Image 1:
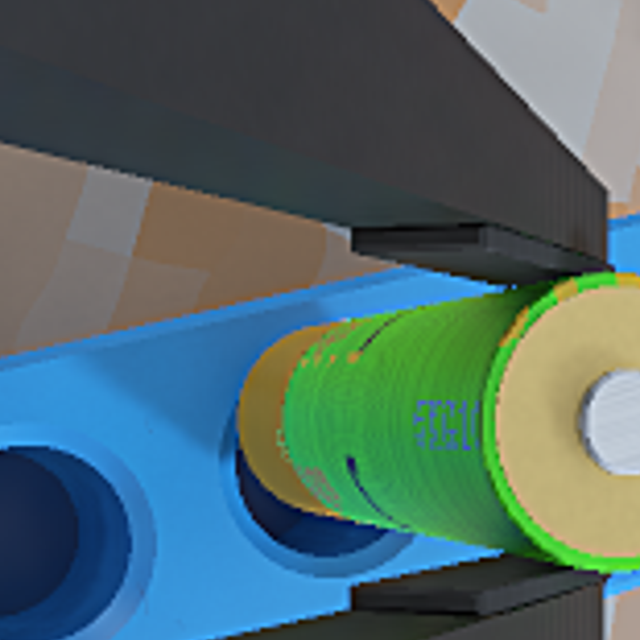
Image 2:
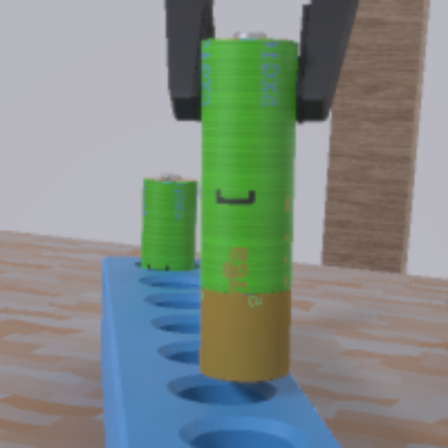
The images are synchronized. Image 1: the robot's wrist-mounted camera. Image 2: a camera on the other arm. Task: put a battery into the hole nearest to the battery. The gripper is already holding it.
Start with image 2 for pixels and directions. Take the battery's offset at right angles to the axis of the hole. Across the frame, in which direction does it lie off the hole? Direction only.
right
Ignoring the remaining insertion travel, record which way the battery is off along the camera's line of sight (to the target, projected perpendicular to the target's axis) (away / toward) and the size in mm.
Away, 0.9 mm
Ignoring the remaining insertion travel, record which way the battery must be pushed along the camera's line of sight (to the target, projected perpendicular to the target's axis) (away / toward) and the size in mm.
Toward, 0.9 mm
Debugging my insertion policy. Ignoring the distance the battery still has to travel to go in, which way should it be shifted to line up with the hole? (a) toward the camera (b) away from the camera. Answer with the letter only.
a
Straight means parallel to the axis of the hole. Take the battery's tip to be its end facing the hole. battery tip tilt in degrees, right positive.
1.9
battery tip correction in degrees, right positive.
-1.9
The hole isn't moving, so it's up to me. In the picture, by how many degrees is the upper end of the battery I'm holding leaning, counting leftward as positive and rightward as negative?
1.9°
